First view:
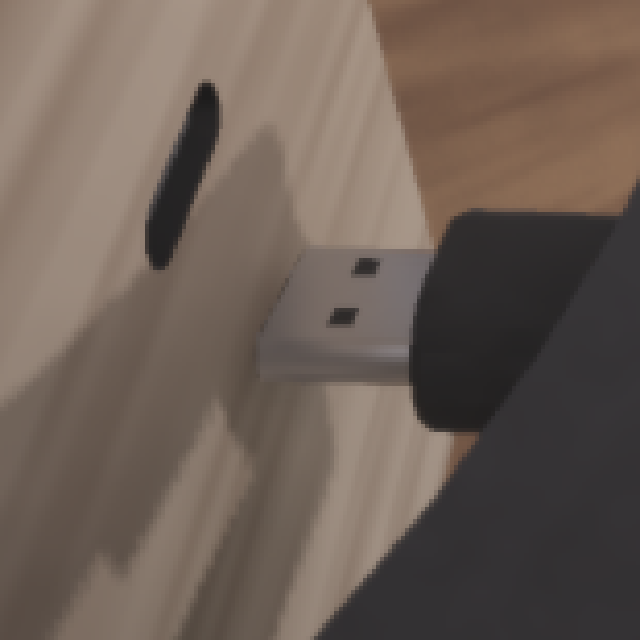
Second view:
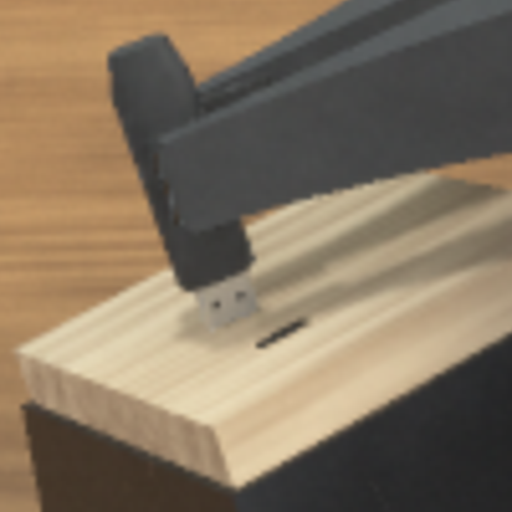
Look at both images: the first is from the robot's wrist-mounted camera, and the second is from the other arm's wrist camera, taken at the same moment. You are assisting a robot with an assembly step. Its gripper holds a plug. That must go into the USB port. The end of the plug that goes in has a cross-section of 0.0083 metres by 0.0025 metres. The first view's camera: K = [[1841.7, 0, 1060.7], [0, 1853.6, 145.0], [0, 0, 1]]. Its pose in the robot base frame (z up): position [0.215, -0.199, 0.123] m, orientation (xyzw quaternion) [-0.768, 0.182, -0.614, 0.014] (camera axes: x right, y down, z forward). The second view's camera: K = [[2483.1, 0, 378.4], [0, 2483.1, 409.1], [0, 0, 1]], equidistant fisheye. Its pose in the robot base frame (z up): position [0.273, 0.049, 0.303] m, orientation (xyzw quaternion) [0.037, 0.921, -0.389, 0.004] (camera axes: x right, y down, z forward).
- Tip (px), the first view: (282,311)
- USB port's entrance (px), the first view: (184,173)
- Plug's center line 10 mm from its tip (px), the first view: (509,319)
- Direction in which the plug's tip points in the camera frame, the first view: [-1.00, -0.04, -0.07]
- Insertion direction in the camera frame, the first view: [-1.00, -0.04, -0.07]
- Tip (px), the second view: (233,319)
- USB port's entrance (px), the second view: (283,333)
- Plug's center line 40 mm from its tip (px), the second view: (142,59)
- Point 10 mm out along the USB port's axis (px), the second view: (260,268)
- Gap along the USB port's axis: 1.0 mm
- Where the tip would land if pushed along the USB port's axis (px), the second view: (235,325)
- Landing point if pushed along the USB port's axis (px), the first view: (259,310)
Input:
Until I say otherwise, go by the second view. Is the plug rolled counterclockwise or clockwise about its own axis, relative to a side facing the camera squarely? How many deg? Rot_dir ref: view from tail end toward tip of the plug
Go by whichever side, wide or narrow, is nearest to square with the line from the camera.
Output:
Hard to tell from this view: somewhere between 2° clockwise and 39° counterclockwise. A closer look or another angle would help.
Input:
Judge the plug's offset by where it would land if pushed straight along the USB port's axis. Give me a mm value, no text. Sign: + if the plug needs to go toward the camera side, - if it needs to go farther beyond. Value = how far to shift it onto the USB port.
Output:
9.3
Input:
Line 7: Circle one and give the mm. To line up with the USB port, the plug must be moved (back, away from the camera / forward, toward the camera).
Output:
Forward, toward the camera, 9.3 mm
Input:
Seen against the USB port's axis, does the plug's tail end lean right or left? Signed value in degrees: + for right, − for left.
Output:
0
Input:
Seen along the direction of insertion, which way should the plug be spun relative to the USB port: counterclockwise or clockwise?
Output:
It should be spun counterclockwise.
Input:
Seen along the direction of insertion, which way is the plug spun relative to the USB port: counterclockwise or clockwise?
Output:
It's spun clockwise.
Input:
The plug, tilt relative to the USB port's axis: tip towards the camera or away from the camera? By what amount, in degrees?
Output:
0°
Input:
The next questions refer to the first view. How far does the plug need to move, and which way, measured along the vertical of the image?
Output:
5.6 mm toward the top
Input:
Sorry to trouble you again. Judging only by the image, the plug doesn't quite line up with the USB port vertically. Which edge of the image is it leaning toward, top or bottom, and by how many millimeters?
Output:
Bottom, 5.6 mm
